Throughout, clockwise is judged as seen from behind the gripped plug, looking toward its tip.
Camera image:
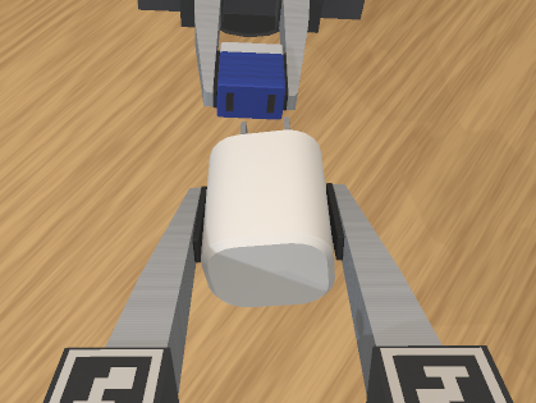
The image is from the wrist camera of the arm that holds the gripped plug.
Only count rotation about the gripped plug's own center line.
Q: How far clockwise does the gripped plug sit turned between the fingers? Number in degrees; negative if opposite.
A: -5.6
